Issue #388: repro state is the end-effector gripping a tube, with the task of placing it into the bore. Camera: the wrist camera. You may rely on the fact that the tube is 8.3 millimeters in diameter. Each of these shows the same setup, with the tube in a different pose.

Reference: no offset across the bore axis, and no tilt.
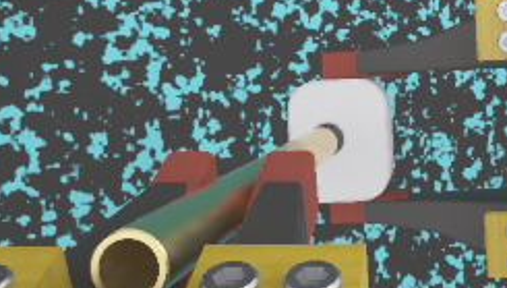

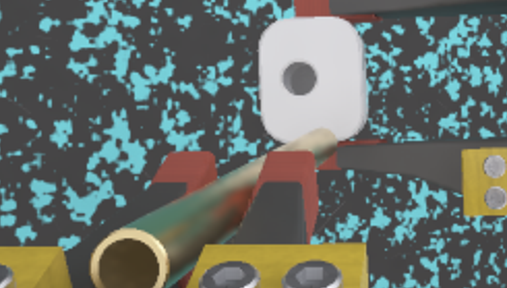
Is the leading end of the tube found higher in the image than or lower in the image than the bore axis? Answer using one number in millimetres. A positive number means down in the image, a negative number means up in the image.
+17
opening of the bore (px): [299, 78]

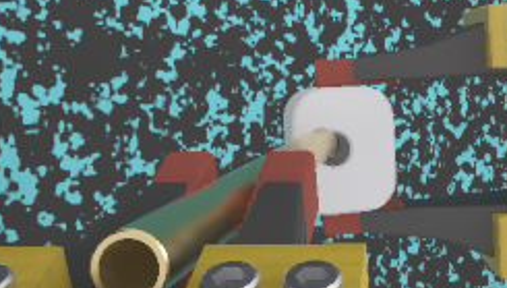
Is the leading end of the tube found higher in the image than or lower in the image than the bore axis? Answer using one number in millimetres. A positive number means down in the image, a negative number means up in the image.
-2
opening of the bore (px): [334, 149]

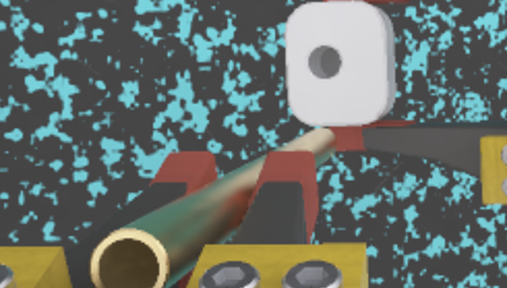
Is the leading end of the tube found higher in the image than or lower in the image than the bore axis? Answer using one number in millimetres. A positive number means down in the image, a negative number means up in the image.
+21
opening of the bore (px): [324, 62]

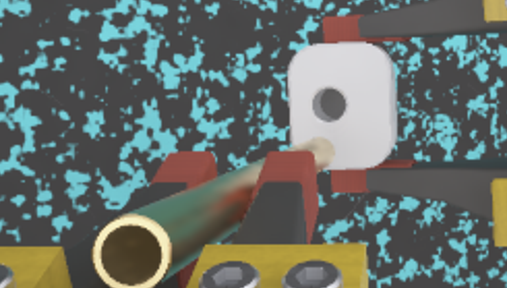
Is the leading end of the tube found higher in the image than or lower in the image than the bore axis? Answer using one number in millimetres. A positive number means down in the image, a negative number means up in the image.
+12
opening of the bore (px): [328, 105]

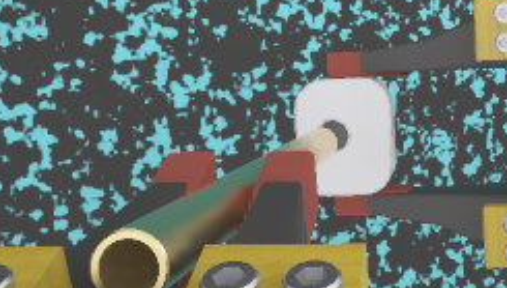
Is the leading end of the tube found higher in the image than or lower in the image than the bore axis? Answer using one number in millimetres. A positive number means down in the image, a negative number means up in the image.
0
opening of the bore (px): [332, 136]
